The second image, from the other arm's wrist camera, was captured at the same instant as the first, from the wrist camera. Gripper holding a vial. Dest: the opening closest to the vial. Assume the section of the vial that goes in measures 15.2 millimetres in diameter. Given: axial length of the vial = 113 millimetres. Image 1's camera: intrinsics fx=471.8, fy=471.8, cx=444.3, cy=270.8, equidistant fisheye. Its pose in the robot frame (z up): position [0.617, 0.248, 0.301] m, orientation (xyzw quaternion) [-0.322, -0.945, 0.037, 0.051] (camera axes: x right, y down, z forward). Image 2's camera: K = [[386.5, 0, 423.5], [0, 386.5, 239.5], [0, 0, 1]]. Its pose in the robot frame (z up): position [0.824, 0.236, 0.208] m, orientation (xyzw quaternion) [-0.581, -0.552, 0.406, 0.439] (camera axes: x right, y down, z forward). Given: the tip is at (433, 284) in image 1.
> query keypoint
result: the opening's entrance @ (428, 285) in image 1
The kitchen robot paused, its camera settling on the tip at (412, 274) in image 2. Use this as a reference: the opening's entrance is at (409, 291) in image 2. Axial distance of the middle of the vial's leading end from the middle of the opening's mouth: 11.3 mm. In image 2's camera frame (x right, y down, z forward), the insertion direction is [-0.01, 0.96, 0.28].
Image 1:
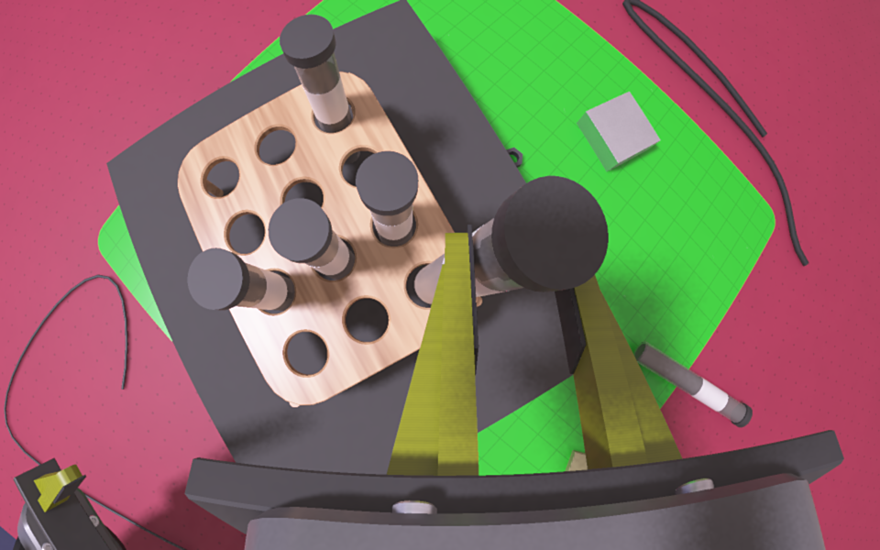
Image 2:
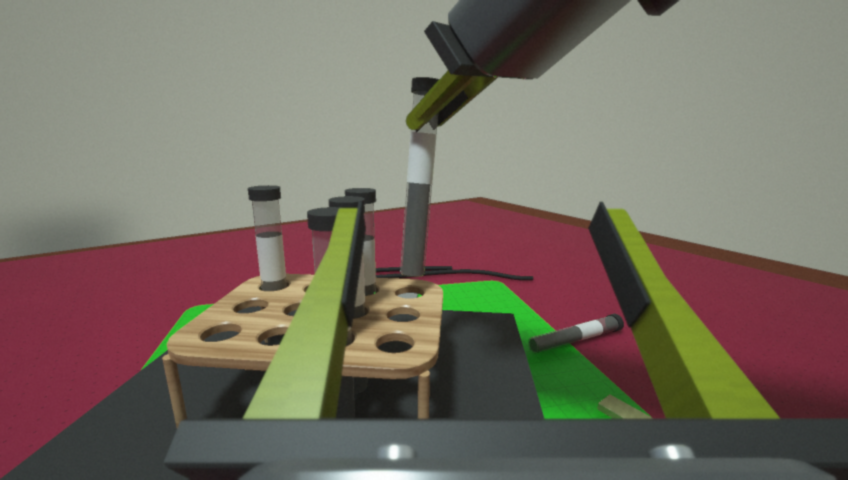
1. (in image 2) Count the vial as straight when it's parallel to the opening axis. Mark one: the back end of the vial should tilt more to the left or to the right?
left
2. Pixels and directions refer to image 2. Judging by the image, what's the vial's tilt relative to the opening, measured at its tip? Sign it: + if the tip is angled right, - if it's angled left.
-4°
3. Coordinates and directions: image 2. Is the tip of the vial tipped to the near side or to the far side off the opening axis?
Near side
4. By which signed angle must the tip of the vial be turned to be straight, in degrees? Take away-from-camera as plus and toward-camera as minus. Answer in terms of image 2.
+6°
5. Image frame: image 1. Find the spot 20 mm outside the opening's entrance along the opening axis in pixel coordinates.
(430, 281)
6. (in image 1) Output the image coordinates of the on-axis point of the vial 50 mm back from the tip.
(464, 272)
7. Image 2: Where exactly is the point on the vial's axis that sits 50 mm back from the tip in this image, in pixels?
(418, 193)
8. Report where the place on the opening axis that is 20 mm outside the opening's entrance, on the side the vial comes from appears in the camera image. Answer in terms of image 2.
(409, 261)
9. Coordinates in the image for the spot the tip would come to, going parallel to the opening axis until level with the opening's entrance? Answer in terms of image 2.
(412, 290)
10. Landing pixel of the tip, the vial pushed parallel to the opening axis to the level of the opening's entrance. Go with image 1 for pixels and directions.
(432, 286)
